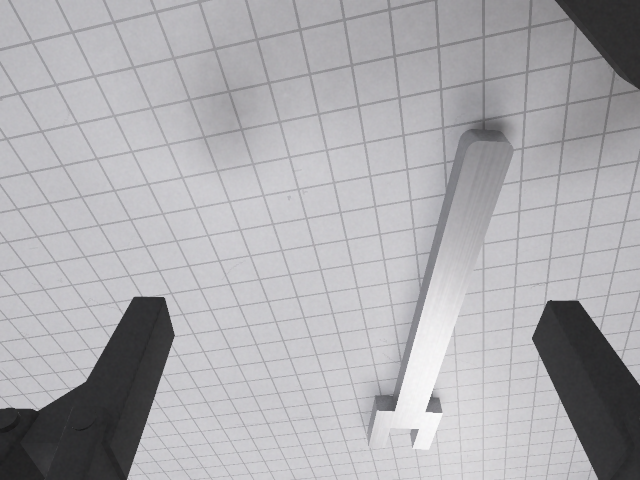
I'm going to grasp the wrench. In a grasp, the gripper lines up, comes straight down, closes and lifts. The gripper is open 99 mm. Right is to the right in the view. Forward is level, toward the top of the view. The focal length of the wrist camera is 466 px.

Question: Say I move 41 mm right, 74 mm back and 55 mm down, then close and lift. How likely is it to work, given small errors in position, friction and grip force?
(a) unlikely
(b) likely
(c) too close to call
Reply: b

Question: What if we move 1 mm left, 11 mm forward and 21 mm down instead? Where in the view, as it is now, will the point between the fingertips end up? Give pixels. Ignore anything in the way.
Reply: (348, 240)

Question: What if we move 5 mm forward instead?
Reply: (355, 305)
